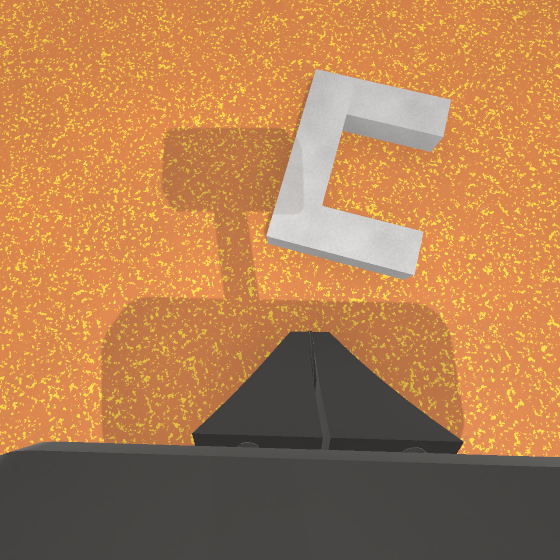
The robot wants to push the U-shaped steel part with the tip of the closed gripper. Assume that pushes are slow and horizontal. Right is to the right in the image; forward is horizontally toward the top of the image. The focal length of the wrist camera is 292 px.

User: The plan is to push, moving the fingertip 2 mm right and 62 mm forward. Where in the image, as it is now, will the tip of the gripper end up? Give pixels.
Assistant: [311, 195]

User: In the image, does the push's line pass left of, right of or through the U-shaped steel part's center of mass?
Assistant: Left of it

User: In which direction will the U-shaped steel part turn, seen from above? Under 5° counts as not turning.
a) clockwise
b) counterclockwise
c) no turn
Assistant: a

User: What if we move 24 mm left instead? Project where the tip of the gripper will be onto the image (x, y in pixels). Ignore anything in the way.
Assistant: [251, 338]

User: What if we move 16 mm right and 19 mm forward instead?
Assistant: [347, 292]

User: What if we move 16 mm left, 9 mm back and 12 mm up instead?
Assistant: [268, 363]

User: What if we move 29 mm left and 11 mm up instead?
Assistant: [231, 339]
